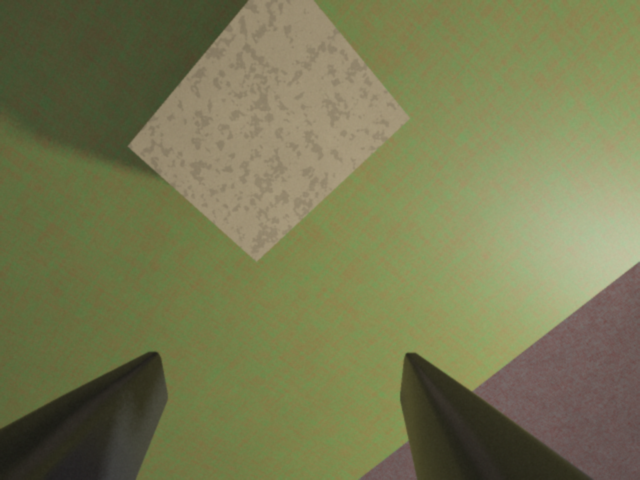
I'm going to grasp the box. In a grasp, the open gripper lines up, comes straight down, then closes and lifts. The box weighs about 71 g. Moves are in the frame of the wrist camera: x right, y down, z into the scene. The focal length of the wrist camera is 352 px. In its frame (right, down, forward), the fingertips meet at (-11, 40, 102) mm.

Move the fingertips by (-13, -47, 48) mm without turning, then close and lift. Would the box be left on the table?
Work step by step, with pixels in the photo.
Open fingertips: (183, 222) and (345, 223)
Their height above the table: 44 mm
Way in: clear.
The fingers overlap it by 22 mm from their tips.
They meet a corner or a slope.
That's too steep for friction to hold.
Answer: Yes
